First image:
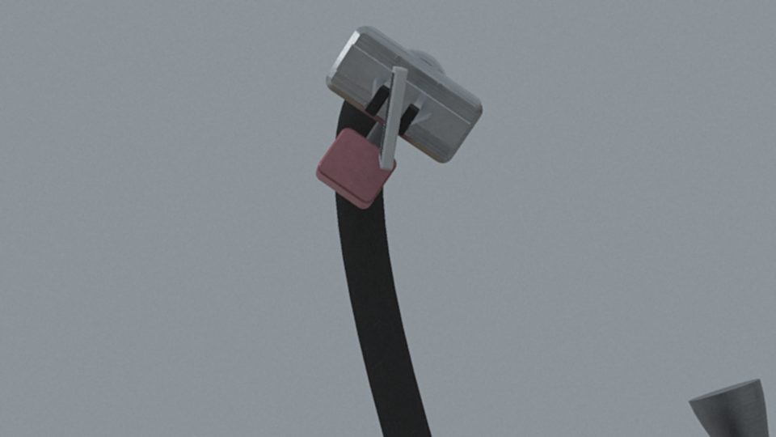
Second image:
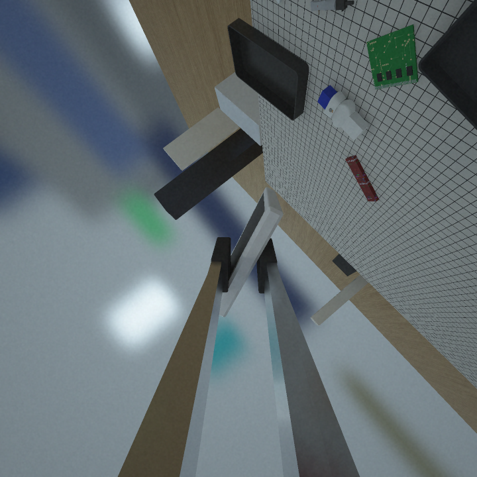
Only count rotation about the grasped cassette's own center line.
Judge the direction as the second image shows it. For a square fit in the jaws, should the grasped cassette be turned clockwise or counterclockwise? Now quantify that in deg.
Counterclockwise, 25°
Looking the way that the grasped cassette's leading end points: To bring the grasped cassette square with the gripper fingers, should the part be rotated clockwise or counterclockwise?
Counterclockwise
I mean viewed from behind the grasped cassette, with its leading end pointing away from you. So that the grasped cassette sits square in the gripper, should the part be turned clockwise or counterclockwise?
Counterclockwise
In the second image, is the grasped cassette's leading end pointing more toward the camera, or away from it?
Away
